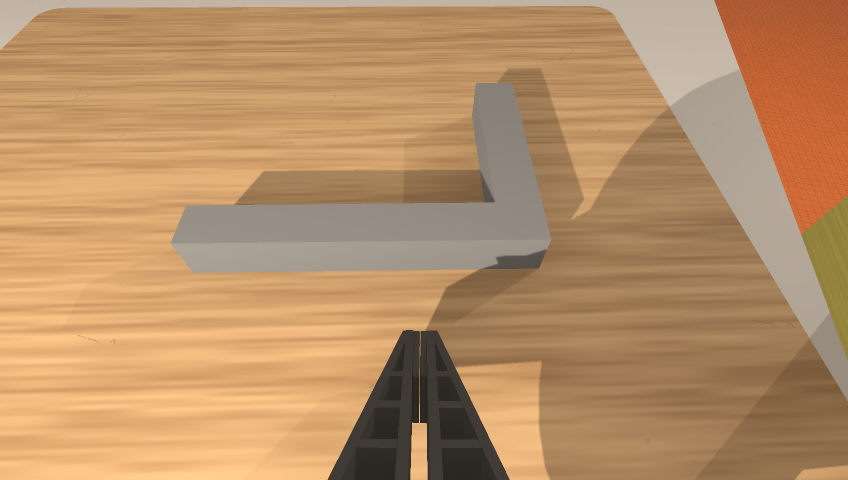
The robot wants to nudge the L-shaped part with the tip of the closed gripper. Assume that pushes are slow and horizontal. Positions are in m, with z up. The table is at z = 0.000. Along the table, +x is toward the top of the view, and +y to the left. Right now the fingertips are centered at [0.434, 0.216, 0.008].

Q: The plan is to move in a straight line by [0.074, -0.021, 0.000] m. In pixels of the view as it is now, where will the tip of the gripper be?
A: [468, 193]

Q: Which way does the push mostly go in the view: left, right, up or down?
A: up

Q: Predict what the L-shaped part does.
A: It slides, and turns counterclockwise by about 15° (seen from above).
